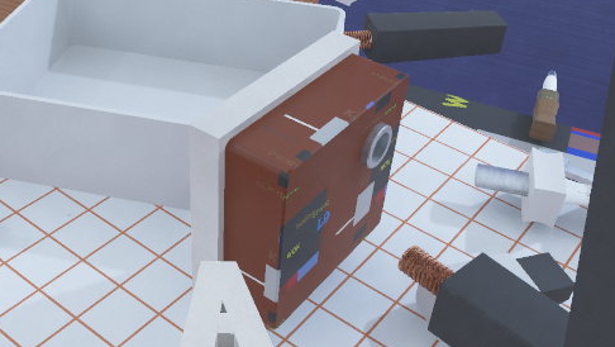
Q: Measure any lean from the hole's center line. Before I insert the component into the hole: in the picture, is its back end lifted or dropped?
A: Dropped
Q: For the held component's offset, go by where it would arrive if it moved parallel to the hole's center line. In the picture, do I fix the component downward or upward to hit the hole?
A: Fix it upward in the picture.
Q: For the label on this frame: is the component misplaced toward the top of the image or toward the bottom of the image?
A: Bottom
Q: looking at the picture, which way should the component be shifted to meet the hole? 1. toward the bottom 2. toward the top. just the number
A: 2
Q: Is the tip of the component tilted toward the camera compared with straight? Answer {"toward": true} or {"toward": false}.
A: {"toward": false}
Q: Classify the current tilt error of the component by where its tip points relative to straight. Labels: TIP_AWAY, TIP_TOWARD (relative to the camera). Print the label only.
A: TIP_AWAY
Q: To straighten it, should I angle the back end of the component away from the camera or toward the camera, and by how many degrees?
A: Away from the camera, 9 degrees
